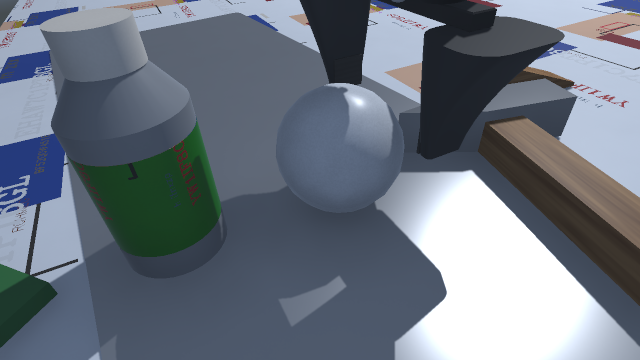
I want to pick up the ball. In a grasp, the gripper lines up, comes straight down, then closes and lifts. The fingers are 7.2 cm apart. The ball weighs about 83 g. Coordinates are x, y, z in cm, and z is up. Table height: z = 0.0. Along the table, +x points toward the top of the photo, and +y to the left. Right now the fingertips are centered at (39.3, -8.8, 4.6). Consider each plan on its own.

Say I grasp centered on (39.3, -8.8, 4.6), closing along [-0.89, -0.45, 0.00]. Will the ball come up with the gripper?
No

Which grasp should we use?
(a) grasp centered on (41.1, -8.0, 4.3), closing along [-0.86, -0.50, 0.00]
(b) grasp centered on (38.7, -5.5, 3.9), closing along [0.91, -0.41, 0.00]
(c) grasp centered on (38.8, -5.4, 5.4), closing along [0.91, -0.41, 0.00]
(b)

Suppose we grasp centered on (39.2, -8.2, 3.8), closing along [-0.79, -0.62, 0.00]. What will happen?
It's held firmly, and lifts cleanly.

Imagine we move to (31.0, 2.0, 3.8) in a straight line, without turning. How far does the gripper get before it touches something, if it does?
About 2.5 cm

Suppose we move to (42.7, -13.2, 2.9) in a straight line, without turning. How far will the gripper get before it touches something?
All the way

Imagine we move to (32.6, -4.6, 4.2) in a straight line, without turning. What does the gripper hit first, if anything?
The ball
